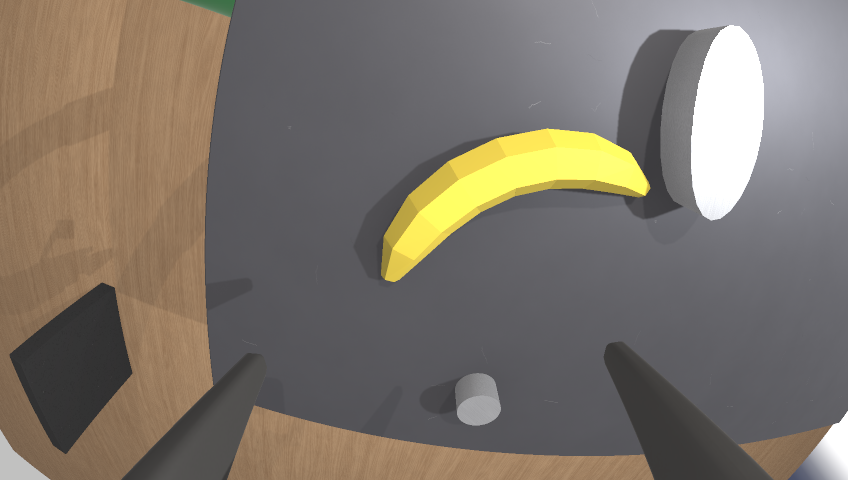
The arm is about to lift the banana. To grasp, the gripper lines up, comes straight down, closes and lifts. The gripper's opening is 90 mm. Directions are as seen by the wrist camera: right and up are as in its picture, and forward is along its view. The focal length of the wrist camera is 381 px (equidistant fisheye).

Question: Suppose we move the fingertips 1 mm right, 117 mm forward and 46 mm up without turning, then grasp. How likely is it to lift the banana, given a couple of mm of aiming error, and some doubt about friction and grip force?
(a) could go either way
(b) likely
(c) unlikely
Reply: a
